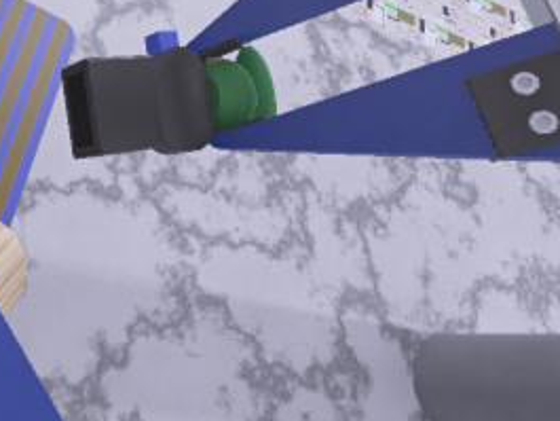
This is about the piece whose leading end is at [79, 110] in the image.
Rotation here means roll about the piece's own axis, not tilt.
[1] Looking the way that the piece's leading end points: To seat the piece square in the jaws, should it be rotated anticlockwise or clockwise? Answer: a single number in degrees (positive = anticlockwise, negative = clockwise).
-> -12

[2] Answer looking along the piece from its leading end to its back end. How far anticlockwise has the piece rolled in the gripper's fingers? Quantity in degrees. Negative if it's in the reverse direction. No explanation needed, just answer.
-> -12

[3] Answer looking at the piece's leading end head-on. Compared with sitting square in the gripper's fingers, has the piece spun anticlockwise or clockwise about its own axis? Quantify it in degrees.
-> 12° clockwise

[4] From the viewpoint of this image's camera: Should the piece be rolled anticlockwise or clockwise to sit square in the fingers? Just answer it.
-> Anticlockwise
